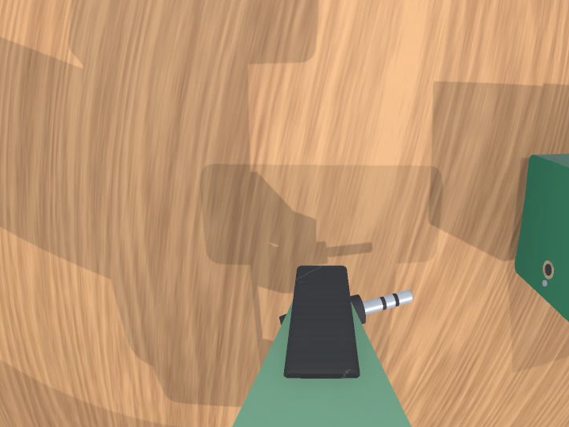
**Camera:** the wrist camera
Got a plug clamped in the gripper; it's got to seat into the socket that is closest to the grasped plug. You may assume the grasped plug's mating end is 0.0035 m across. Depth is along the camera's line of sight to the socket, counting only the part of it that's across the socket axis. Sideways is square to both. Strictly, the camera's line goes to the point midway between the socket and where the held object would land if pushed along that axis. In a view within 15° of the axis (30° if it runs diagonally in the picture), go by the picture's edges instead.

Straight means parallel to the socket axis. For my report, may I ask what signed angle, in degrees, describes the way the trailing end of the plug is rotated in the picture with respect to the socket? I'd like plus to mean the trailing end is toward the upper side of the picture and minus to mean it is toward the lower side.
-9°
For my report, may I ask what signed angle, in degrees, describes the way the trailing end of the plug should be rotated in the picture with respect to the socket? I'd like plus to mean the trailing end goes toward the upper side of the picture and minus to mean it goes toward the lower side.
+9°
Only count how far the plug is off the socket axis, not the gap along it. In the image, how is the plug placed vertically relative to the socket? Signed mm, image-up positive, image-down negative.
-1.2 mm
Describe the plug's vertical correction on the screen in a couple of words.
Move it up
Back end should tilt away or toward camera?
away
